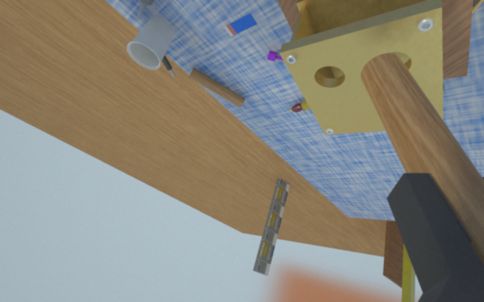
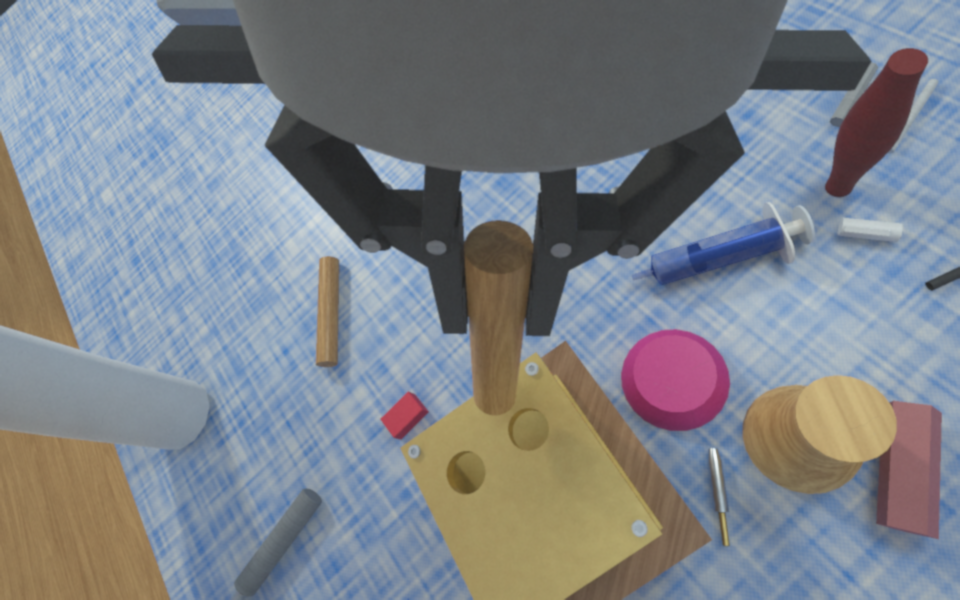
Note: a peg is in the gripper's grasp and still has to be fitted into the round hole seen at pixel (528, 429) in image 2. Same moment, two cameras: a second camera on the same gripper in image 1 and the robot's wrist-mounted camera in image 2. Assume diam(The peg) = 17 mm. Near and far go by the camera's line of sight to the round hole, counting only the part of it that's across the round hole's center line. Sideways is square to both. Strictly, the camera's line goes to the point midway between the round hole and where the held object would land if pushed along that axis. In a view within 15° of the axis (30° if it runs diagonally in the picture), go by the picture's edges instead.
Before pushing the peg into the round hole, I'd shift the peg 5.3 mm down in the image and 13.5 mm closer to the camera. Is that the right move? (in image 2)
Not yet. Swing the peg's tail end 19° down in the image and 9° farther from the camera, pivoting on its leading end. Then make that move, and push it straight in.

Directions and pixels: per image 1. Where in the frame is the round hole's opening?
(391,65)

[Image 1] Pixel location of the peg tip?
(380,70)

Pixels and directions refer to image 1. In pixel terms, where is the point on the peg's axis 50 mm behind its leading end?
(431,159)

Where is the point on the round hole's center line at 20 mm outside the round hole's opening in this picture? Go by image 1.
(389,95)

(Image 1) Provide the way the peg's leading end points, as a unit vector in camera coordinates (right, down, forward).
[0.00, -0.78, 0.63]

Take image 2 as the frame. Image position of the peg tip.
(494,394)

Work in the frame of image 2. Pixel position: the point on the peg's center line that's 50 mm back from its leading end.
(496,332)

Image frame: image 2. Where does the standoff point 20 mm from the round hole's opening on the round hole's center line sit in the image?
(515,422)

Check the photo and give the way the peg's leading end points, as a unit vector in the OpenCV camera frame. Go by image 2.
[0.01, 0.55, 0.84]

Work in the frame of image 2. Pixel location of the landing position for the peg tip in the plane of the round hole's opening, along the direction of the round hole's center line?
(506,402)

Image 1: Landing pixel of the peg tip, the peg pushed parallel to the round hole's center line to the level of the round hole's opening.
(383,43)

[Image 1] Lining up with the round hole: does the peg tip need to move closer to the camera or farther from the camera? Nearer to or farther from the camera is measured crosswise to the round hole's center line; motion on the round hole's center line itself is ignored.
Farther

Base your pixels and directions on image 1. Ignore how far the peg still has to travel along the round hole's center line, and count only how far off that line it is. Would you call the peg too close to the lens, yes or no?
Yes
